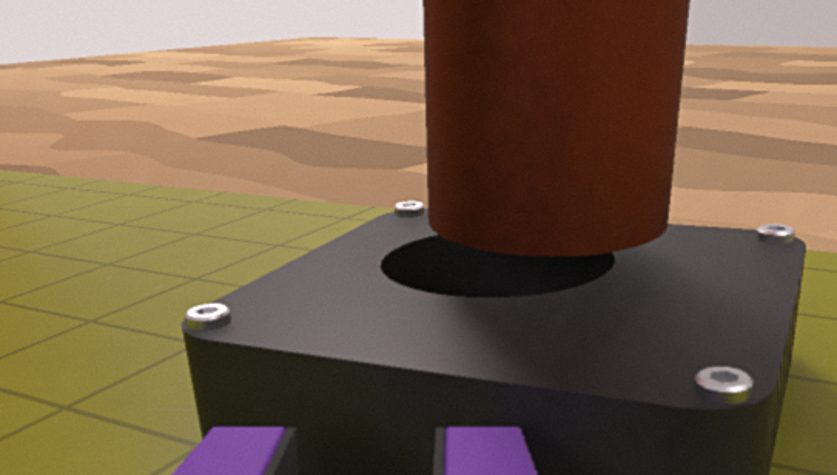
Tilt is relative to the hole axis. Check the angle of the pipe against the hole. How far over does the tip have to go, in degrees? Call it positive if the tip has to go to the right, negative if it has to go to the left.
+2°

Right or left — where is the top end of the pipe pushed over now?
It is pushed over to the right.

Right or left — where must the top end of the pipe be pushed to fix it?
It must be pushed to the left.

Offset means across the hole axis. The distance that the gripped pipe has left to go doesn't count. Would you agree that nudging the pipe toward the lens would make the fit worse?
Yes

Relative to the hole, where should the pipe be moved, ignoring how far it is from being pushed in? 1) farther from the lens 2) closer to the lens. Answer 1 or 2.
1

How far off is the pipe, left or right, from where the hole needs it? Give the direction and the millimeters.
8 mm right
